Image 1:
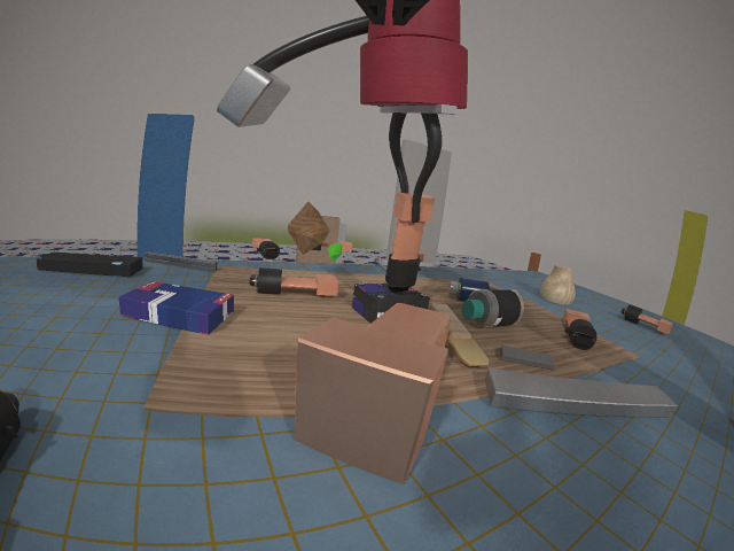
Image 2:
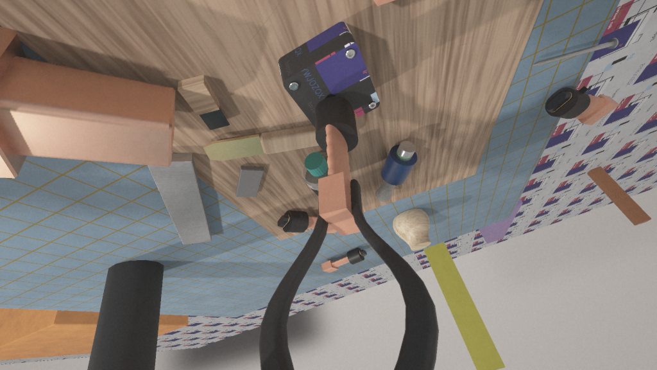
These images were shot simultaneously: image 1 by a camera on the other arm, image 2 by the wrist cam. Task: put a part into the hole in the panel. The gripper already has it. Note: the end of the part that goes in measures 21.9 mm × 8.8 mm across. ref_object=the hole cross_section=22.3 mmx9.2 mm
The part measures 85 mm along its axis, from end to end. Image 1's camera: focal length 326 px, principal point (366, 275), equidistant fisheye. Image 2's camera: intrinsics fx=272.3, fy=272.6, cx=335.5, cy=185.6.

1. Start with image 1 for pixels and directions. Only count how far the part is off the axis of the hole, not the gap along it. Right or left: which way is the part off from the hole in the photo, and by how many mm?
Left, 6 mm
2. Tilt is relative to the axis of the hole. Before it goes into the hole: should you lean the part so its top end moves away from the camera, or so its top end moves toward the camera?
away
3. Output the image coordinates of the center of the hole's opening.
(404, 292)
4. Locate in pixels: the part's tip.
(398, 289)
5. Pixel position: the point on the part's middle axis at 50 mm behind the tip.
(408, 236)
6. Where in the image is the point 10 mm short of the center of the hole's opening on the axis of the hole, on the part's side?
(406, 281)
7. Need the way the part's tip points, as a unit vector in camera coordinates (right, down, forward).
[-0.13, 0.90, 0.41]
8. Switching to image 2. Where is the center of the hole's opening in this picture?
(333, 109)
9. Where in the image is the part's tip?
(334, 104)
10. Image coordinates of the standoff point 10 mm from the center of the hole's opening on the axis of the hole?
(337, 120)
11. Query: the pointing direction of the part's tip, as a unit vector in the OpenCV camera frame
[-0.06, -0.84, 0.54]
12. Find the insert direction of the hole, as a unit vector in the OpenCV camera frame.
[-0.25, -0.81, 0.53]
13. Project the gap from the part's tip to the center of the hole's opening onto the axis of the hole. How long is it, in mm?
2 mm
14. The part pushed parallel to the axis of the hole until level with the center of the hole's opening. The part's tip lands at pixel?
(333, 102)
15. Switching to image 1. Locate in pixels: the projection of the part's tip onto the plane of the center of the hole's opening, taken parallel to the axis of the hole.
(398, 292)
